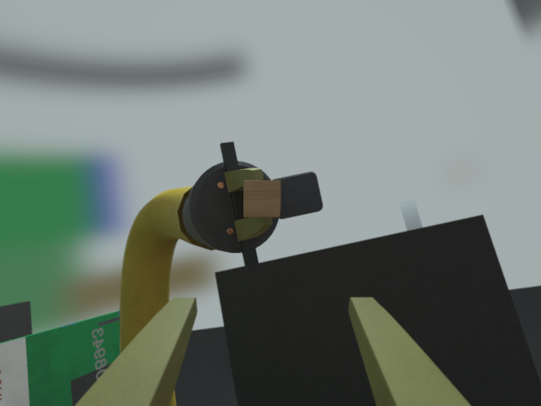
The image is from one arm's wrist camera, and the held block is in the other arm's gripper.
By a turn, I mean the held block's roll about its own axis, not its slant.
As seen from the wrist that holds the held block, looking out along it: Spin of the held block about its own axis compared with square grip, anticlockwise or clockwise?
Anticlockwise

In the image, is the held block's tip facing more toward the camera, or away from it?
Toward

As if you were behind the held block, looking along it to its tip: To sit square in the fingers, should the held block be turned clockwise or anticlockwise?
Clockwise
